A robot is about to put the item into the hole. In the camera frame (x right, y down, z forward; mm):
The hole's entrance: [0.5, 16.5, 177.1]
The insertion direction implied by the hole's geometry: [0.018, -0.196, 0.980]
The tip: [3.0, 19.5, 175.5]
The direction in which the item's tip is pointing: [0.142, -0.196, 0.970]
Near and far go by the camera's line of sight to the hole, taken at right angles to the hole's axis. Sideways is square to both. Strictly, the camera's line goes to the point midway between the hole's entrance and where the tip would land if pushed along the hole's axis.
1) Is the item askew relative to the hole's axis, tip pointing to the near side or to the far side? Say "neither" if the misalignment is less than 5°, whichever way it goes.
neither

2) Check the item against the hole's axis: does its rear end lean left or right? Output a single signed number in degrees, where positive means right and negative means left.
-7

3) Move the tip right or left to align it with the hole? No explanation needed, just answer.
Left

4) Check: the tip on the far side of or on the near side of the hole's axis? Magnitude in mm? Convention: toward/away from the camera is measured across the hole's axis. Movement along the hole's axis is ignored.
2.6 mm to the far side
